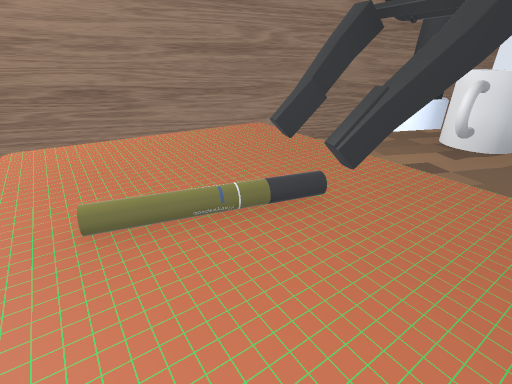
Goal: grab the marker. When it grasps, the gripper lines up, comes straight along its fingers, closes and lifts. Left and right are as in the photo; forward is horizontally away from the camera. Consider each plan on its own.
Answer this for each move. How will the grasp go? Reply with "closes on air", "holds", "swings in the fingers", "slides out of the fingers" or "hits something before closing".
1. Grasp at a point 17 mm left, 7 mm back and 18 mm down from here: slides out of the fingers
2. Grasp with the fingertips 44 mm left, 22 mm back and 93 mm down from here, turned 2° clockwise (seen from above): hits something before closing
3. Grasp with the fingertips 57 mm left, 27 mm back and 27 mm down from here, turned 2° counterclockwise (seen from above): holds
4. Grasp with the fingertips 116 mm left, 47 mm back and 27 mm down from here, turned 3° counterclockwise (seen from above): holds
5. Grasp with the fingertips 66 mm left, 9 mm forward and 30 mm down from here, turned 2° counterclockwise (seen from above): hits something before closing
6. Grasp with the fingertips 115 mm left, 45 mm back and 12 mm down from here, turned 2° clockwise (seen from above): closes on air
